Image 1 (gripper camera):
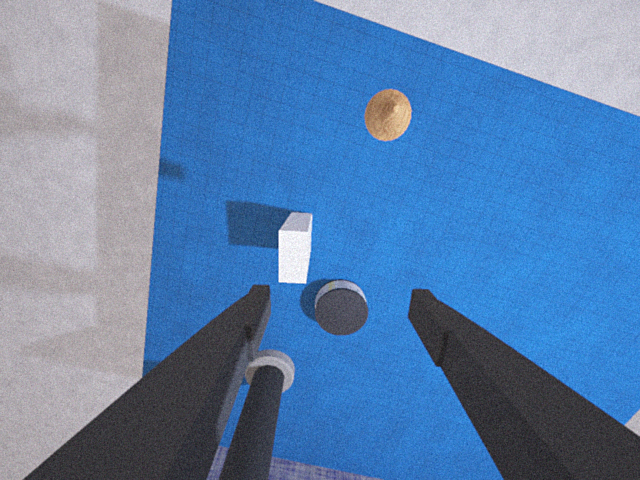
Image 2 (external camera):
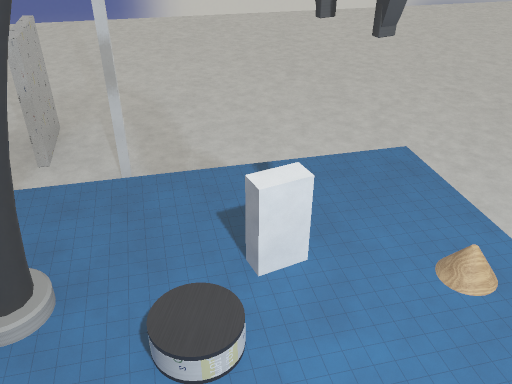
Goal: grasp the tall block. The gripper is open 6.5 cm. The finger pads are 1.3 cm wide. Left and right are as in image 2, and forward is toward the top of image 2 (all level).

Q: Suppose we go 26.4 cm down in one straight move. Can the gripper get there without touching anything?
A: No
